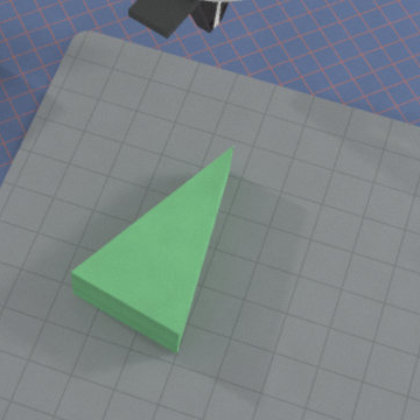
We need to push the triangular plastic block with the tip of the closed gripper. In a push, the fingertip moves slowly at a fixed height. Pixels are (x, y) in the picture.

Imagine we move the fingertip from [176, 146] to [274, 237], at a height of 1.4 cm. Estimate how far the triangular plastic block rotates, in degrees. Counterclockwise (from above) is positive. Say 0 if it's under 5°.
-46
